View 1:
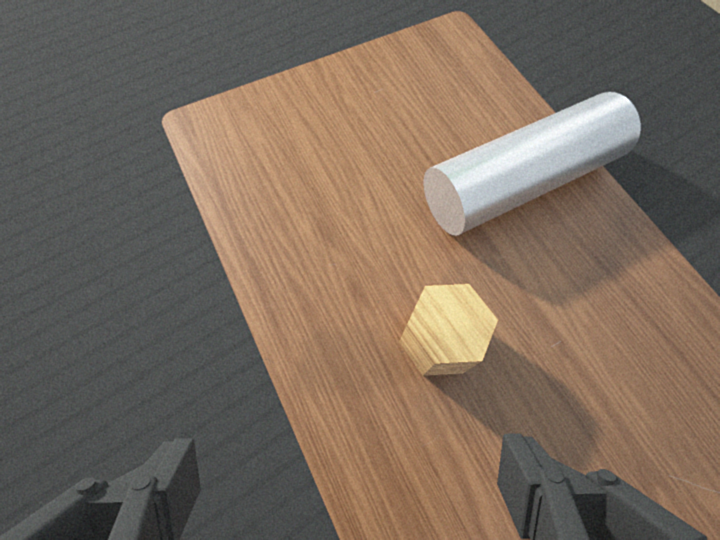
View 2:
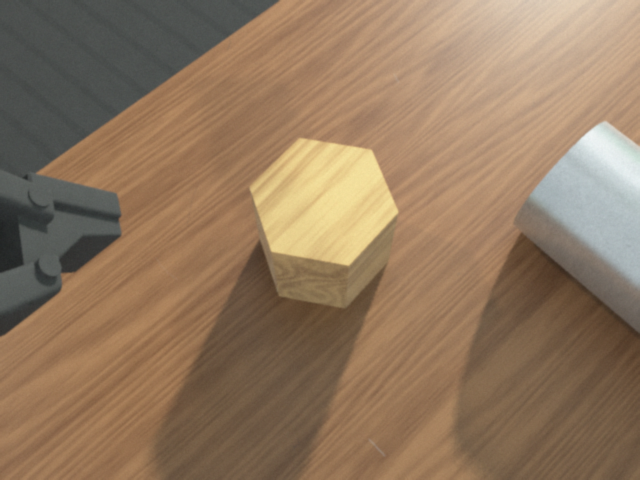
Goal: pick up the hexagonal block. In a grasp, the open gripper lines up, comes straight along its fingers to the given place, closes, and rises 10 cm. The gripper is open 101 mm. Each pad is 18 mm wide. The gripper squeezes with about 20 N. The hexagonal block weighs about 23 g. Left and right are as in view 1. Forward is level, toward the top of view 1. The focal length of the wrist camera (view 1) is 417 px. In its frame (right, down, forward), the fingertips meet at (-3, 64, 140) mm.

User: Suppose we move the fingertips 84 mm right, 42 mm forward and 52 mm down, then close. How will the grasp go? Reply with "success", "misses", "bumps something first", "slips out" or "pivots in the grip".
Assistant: bumps something first
